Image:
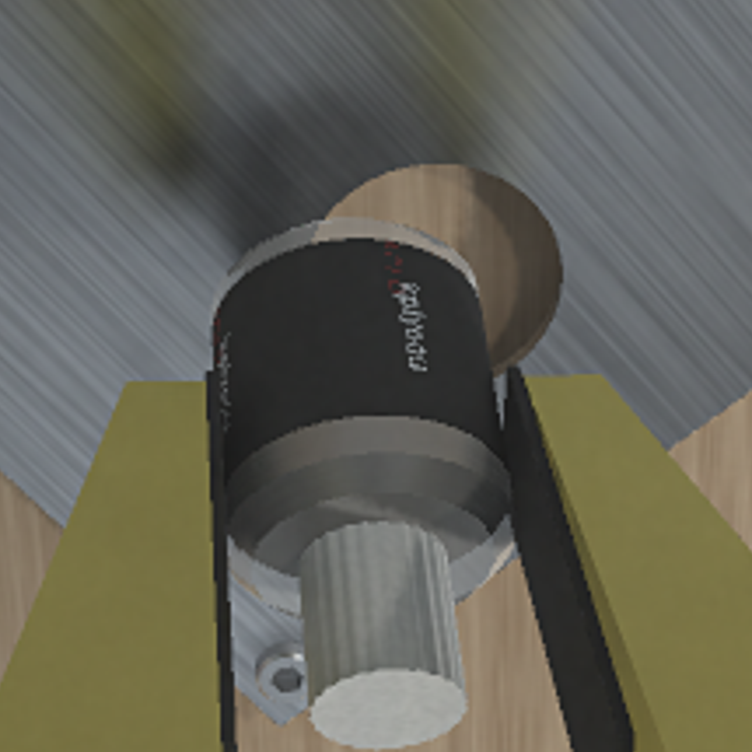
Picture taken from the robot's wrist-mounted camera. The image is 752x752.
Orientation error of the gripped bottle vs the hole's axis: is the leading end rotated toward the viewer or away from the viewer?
toward
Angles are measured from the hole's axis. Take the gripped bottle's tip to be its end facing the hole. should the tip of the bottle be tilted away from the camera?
yes
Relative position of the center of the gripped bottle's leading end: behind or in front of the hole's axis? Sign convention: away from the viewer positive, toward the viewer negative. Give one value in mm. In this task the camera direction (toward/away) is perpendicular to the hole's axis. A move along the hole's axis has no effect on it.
-6.3
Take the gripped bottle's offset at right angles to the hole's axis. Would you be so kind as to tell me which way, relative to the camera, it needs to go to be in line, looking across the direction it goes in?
Away from the camera
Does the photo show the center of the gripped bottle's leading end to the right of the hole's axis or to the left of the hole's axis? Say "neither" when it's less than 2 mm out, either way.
left
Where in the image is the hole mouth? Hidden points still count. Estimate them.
(432, 282)
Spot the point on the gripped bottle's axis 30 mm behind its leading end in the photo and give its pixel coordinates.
(376, 602)
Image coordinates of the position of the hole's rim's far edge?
(454, 393)
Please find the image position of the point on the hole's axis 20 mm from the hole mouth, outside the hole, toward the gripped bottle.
(462, 401)
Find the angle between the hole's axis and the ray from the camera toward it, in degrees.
29.5°
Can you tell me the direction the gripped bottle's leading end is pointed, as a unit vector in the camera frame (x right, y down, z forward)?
[-0.04, -0.68, 0.73]
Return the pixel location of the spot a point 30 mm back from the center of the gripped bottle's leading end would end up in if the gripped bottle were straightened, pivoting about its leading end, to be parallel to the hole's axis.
(377, 494)
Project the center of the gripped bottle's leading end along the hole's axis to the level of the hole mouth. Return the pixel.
(334, 239)
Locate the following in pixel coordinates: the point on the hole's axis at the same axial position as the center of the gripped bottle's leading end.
(445, 336)
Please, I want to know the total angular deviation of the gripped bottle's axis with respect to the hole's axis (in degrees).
21.3°
